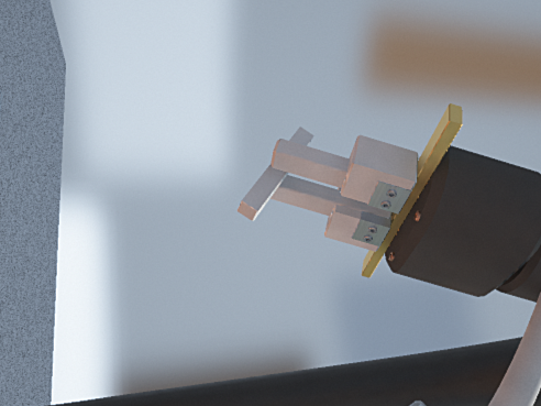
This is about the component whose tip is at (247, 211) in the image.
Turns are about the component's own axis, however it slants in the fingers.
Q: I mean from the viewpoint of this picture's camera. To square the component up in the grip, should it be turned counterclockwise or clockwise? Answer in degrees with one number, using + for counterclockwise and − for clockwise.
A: 11
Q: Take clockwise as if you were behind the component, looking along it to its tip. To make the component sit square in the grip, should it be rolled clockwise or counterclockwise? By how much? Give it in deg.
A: Clockwise, 11°
